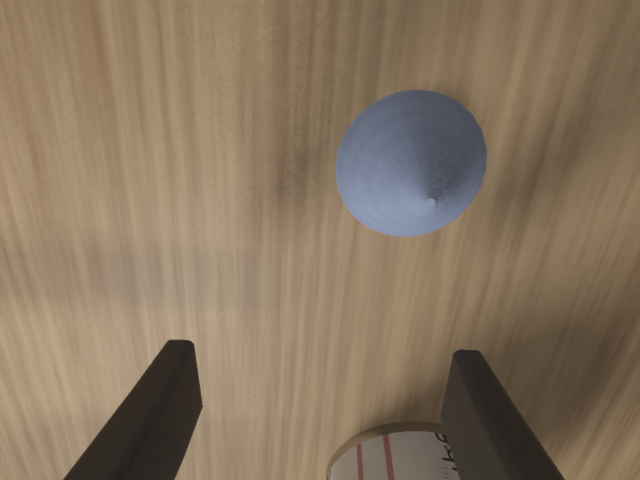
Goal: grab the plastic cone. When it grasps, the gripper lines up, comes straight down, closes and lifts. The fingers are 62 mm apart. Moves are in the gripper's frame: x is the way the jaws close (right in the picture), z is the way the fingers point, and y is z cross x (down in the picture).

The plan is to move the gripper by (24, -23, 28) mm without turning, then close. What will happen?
It slips out as the fingers close.

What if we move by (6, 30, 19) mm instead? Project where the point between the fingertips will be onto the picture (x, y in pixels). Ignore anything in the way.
(339, 408)

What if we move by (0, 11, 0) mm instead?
(321, 412)
